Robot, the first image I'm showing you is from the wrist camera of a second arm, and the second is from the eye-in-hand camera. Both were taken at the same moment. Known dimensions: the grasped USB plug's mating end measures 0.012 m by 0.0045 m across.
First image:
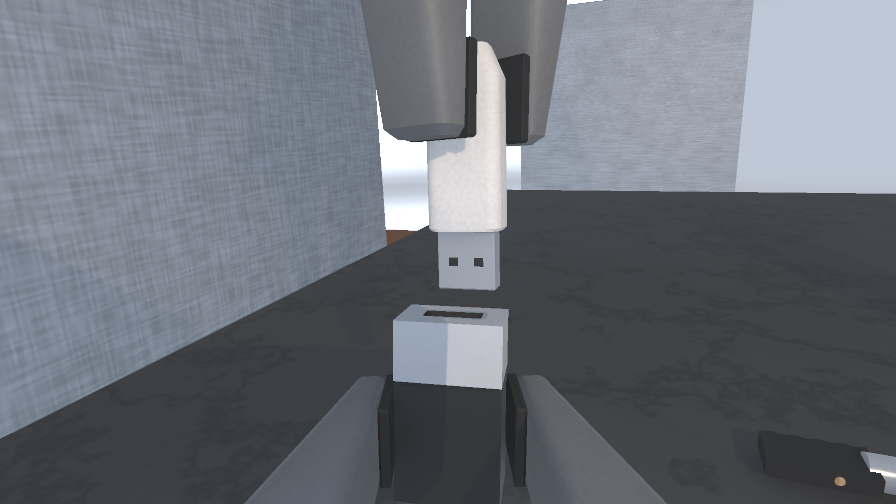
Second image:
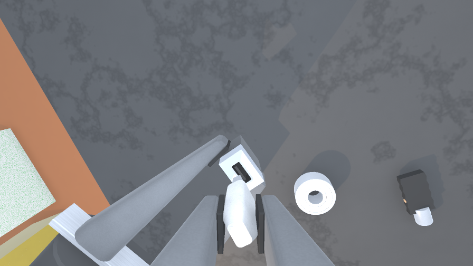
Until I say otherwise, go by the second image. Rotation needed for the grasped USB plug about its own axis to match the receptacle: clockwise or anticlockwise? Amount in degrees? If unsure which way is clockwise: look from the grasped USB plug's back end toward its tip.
8 degrees anticlockwise

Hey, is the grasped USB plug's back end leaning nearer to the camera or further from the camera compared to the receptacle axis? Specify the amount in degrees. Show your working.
If it were straight, the grasped USB plug would be seen about 22° from end-on
It's seen about 21° from end-on
Its back end leans 22 - 21 = 1° nearer to the camera, so its tip points further from the camera
So: 1 degree nearer

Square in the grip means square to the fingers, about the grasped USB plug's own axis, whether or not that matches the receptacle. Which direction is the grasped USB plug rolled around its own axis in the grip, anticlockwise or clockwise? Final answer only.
Anticlockwise

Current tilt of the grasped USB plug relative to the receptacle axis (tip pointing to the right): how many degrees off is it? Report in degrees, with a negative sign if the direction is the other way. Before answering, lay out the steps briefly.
Tip at (241, 185)
30 mm back along its center line: (240, 211)
If it were straight, that would be at (242, 212)
The difference has a component of 1.8 px to the left
At about 2.32 px/mm, that's 1.8 / 2.32 = 0.8 mm
Its back end leans asin(0.8 / 30) = 2° that way, so its tip points to the right
So: +2

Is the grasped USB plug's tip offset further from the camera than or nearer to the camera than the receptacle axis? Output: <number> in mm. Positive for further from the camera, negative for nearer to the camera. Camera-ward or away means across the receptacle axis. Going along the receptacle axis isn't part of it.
+4.9

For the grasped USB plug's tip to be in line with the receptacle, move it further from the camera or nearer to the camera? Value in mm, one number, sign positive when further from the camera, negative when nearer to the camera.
-4.9
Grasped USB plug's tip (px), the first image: (469, 287)
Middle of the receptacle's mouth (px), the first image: (453, 314)
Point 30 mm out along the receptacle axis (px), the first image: (454, 174)
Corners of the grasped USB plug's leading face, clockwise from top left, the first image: (438, 288), (445, 284), (500, 286), (495, 290)
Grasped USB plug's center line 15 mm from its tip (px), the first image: (468, 215)
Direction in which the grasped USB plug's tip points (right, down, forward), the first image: [0.03, 0.99, 0.13]
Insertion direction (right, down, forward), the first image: [-0.01, 0.99, 0.12]
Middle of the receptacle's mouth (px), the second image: (241, 172)
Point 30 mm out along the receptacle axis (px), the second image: (242, 195)
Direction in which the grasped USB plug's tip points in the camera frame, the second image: [0.03, -0.18, 0.98]
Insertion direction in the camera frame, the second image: [0.00, -0.19, 0.98]
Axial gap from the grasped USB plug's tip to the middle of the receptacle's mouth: 6.7 mm
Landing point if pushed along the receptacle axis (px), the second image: (241, 181)
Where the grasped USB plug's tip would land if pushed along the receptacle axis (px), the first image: (469, 318)

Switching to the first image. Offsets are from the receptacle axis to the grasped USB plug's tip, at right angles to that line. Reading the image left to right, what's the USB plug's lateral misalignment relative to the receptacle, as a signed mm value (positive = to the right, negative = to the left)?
+3.4 mm
